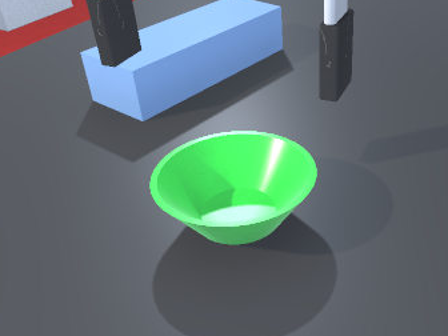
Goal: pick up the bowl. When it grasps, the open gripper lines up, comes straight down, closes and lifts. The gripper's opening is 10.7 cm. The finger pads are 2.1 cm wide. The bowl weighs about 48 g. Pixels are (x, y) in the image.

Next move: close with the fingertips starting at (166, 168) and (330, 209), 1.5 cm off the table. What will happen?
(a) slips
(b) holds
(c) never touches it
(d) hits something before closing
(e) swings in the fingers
b
